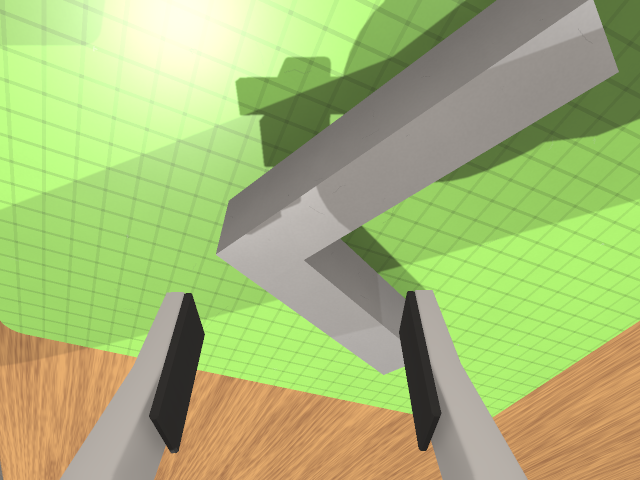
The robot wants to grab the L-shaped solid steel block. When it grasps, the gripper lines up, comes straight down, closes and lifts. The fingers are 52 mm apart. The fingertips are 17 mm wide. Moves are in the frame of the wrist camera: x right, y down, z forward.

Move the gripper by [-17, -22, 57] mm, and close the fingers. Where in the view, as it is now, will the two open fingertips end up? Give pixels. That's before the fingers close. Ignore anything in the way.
[195, 230] and [329, 229]

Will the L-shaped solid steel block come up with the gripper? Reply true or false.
false

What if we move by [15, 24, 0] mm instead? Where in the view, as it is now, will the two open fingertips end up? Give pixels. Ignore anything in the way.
[256, 409] and [459, 407]
